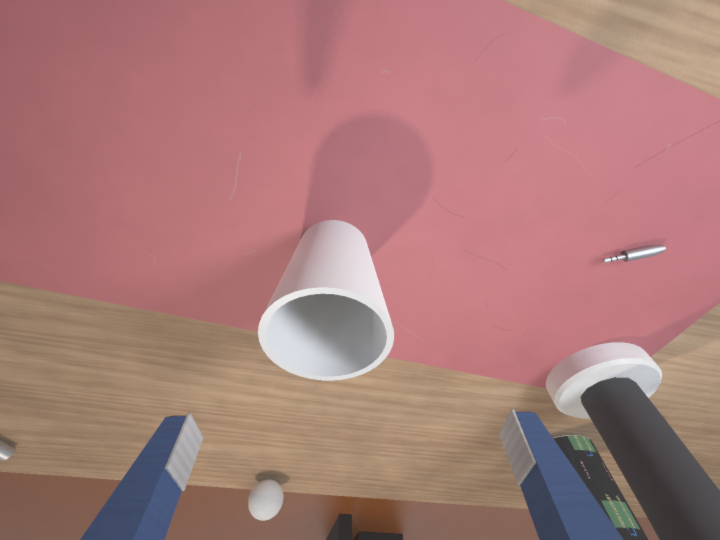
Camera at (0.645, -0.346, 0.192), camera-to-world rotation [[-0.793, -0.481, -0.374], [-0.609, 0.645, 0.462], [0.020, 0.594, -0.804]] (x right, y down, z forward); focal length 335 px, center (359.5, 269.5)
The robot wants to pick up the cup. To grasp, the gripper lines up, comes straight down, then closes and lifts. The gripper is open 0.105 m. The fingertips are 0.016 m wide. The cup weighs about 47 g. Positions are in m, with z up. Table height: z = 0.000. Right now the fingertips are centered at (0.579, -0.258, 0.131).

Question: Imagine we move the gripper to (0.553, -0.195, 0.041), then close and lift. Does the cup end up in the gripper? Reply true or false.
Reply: false
